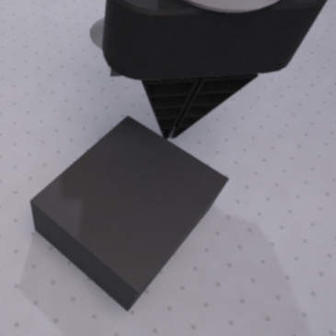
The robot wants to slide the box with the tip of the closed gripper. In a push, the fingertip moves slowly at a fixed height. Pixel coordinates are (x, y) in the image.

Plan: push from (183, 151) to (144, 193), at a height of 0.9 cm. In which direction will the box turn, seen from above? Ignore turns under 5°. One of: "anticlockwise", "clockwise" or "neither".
neither
